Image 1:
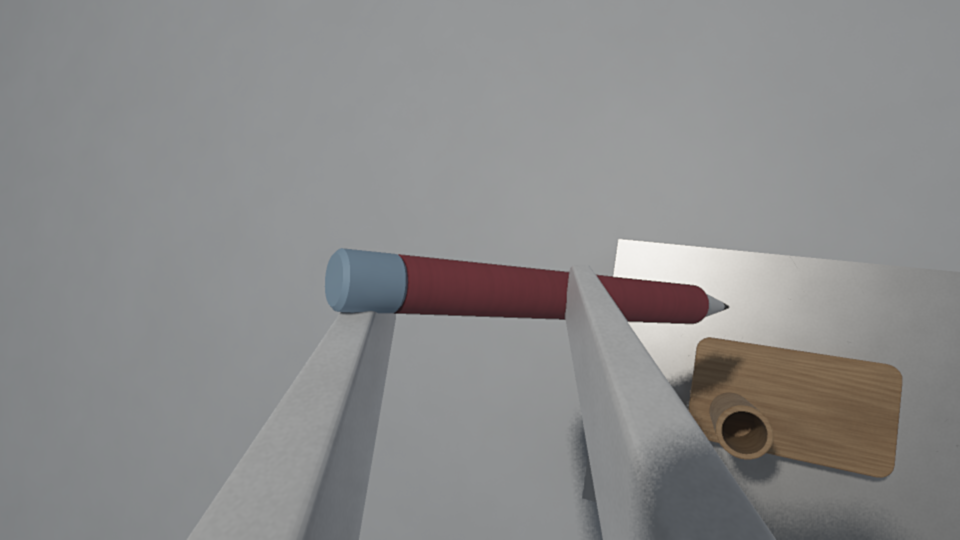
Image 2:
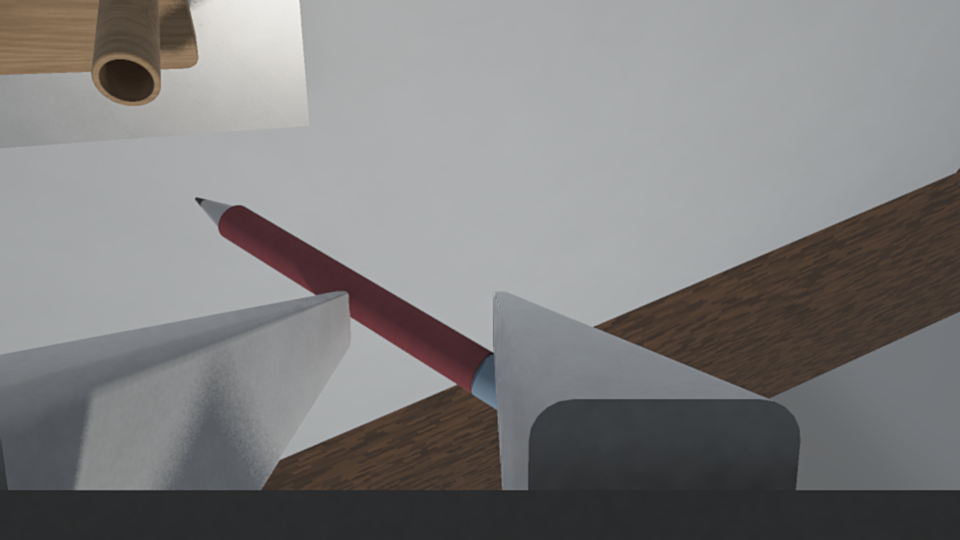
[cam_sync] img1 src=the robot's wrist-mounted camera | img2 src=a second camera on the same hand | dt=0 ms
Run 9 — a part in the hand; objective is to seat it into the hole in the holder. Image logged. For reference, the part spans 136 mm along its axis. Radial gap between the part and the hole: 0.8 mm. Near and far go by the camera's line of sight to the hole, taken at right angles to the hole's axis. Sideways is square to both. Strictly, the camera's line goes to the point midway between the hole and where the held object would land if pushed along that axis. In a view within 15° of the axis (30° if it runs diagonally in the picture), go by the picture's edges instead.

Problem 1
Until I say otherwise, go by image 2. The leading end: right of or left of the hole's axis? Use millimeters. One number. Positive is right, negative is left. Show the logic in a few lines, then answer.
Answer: Leading end at (196, 198), hole at (127, 81)
Gap along the axis ≈ 9.1 mm
Pushed straight in, it lands at (195, 182)
Its miss has a component of 64.3 px right
Scale that way ≈ 3.48 px/mm
Offset = 64.3 / 3.48 = 18.5 mm
Answer: 18.5

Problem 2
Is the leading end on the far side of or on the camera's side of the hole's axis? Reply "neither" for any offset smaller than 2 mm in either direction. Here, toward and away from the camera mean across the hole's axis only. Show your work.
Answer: Leading end at (196, 198), hole at (127, 81)
Gap along the axis ≈ 9.1 mm
Pushed straight in, it lands at (195, 182)
Its miss has a component of 95.3 px away from the camera
Scale that way ≈ 2.52 px/mm
Offset = 95.3 / 2.52 = 37.8 mm
Answer: far side

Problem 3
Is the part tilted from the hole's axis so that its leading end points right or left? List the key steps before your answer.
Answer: Leading end at (196, 198)
50 mm back along its center line: (296, 259)
If it were straight, that would be at (205, 307)
The difference has a component of 91.3 px right
At about 3.46 px/mm, that's 91.3 / 3.46 = 26.4 mm
Its tail end leans asin(26.4 / 50) = 32° that way, so its leading end points left
Answer: left

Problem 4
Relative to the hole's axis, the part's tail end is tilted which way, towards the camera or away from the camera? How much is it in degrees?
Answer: towards, 15°

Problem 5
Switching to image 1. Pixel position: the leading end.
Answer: (727, 307)

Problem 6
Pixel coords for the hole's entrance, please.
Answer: (744, 432)

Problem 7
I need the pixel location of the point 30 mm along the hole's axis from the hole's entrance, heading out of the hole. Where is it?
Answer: (753, 446)

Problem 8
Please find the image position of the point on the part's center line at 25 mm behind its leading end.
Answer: (681, 303)

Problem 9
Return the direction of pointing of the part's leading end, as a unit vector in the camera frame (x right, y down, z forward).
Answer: [0.83, 0.08, 0.56]

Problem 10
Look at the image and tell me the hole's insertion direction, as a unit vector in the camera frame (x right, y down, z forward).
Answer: [0.36, 0.14, 0.92]

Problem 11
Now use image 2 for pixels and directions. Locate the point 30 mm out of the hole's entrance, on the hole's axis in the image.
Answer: (124, 139)

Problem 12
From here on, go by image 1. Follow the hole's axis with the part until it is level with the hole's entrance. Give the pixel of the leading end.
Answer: (726, 308)
